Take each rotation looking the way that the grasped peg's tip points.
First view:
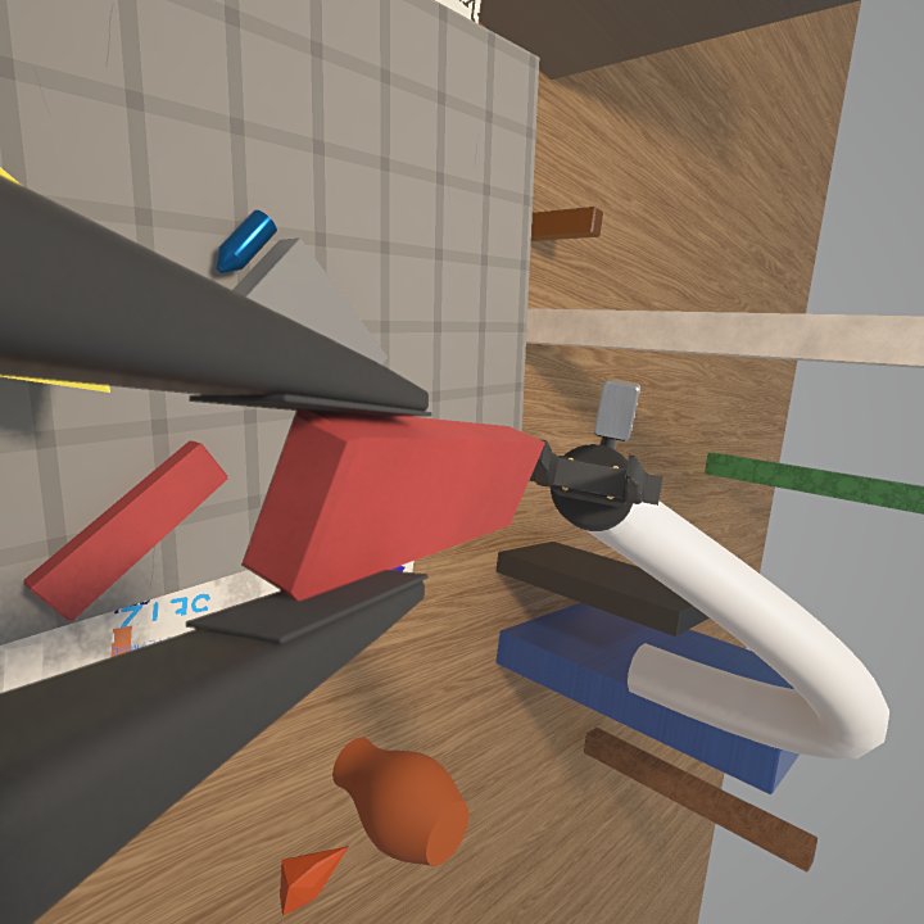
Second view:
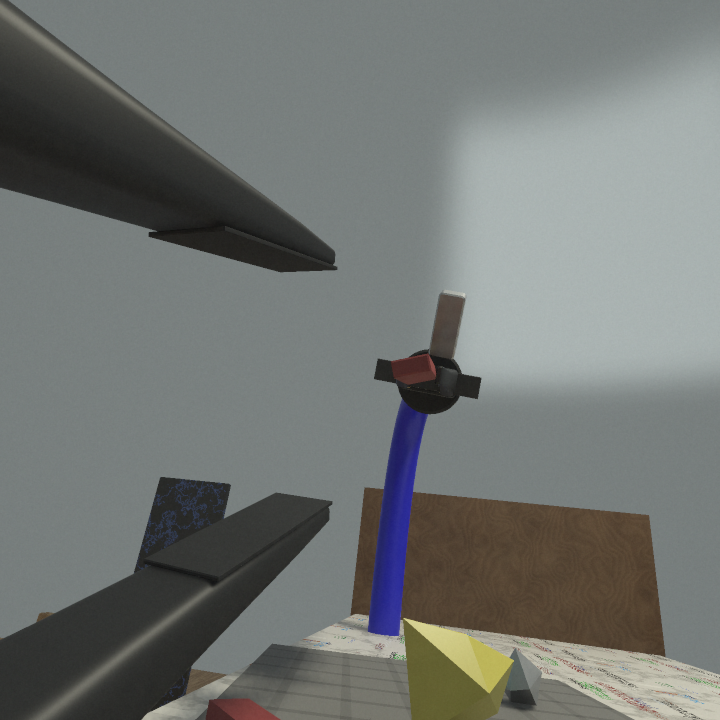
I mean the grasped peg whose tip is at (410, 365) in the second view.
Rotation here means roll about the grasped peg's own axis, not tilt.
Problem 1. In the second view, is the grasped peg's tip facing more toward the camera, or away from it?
Toward
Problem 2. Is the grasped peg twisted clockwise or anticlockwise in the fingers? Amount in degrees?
Clockwise, 22°
